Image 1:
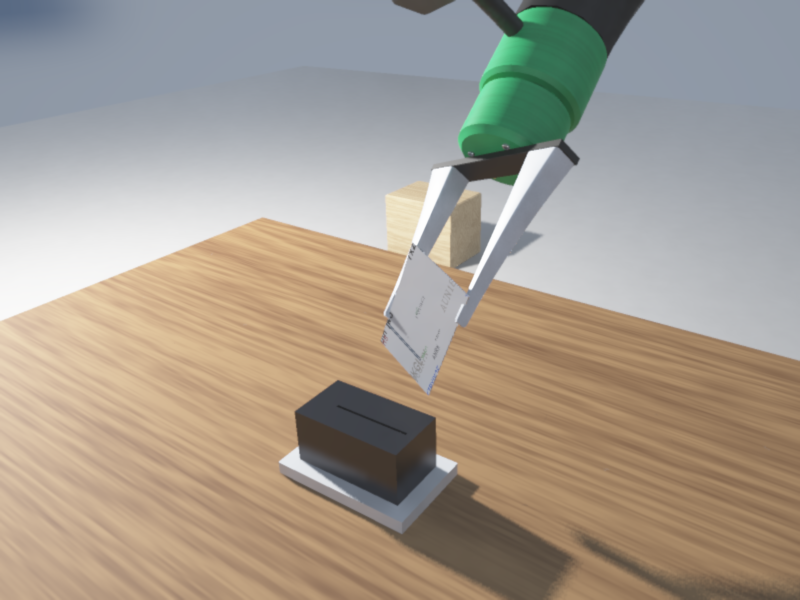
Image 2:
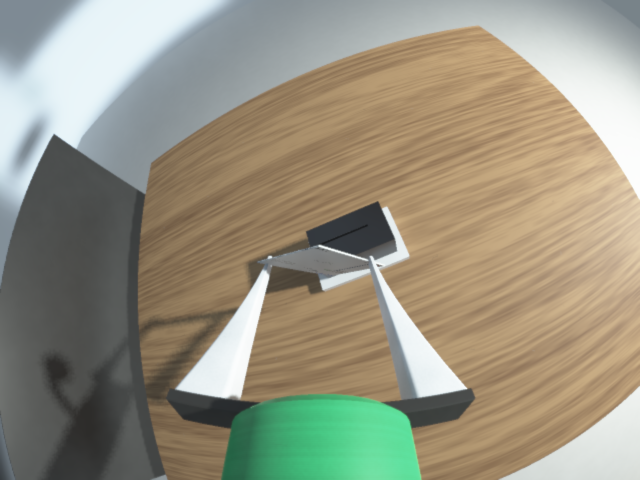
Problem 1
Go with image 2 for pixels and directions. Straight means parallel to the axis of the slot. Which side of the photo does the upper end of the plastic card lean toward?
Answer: The left.

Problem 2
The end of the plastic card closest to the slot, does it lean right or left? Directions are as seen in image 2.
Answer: It leans right.

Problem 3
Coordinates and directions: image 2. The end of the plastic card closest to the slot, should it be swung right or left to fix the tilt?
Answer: It should be swung left.

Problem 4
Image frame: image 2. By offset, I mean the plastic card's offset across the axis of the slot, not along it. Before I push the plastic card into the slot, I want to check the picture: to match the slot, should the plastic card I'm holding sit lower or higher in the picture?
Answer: higher

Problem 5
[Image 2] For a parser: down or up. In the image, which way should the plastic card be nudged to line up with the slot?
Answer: up

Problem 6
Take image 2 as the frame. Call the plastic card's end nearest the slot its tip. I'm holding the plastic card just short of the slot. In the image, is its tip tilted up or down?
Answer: Up

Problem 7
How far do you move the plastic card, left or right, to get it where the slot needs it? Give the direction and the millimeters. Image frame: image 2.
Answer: 15.9 mm left

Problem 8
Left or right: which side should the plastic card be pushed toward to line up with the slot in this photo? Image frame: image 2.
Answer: left

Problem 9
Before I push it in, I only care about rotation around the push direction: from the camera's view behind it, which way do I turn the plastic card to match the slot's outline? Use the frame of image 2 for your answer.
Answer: Counterclockwise

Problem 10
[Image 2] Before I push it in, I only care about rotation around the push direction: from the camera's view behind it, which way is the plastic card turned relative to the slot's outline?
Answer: Clockwise

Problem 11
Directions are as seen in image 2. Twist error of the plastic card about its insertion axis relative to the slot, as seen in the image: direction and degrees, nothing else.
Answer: clockwise 16°
